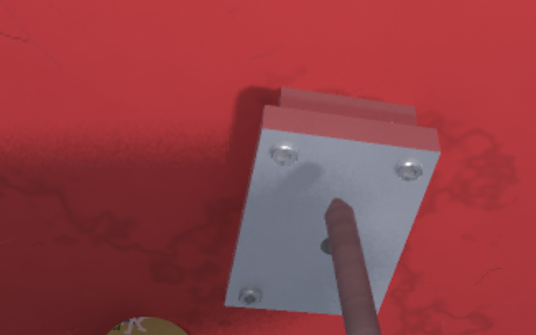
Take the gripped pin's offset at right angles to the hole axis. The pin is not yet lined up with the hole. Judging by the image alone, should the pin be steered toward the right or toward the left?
Toward the left

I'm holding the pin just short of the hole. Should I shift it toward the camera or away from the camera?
I should shift it away from the camera.

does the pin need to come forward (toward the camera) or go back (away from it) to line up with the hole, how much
back, 28 mm

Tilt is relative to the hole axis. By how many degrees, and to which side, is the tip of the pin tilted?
8° to the left

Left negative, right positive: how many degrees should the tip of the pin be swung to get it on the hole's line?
8°

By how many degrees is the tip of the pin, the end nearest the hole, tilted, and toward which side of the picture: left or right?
8° to the left
